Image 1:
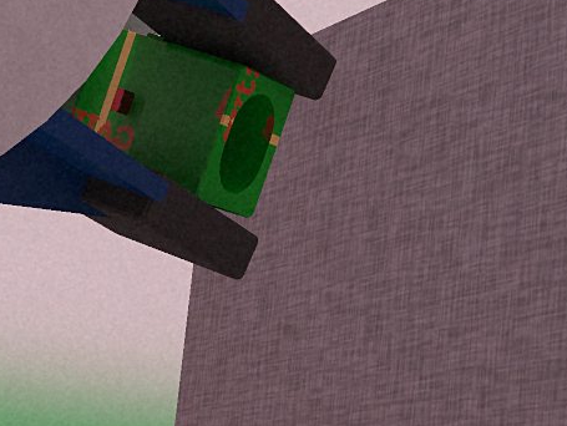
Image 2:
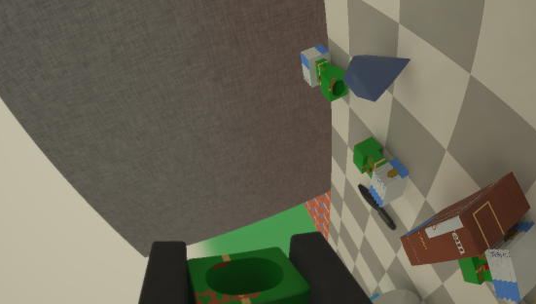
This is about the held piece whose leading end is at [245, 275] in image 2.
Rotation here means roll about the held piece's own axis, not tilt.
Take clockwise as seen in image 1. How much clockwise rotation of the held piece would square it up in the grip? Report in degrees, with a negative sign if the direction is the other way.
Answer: 9
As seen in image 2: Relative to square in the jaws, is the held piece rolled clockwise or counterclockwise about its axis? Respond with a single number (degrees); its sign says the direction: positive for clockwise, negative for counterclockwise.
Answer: -9
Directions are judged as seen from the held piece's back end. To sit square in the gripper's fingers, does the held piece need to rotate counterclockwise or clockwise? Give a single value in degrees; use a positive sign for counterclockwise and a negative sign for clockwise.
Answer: 9
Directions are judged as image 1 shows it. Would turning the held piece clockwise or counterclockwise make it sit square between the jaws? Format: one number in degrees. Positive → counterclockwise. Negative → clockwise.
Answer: -9
